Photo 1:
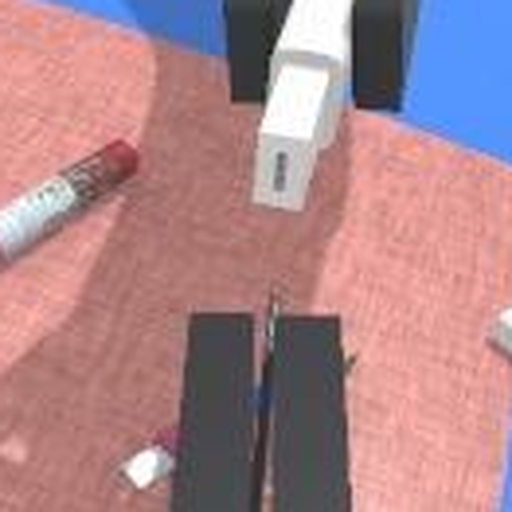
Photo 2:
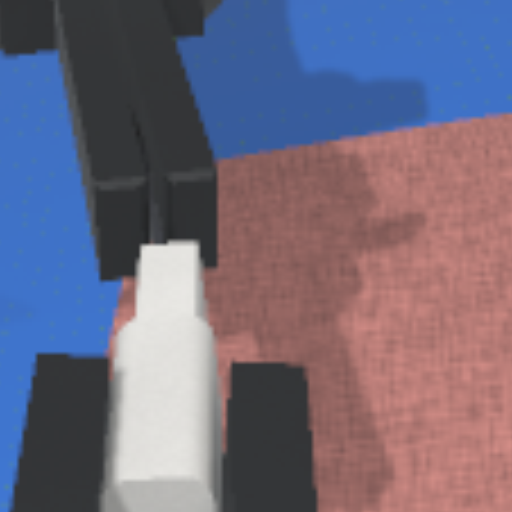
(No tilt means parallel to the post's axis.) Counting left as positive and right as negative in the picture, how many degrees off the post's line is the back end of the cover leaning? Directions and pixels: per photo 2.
7.3°

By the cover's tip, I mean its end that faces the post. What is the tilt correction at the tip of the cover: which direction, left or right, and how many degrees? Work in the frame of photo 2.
Left, 7.3°

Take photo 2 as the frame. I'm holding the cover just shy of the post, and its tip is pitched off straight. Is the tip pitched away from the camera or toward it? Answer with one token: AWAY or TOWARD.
TOWARD

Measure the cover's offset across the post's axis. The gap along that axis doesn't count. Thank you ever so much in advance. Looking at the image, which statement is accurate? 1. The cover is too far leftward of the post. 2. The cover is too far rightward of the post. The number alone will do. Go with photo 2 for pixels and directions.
2

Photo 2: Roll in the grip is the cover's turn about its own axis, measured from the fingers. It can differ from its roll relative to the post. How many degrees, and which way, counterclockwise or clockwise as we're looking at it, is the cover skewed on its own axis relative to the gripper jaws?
8.3 degrees counterclockwise

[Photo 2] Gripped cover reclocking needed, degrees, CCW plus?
-8.3°

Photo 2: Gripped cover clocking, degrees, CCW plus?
+8.3°

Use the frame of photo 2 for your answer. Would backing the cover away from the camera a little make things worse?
No

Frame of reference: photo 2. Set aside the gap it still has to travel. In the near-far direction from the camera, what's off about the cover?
It's too near the camera.
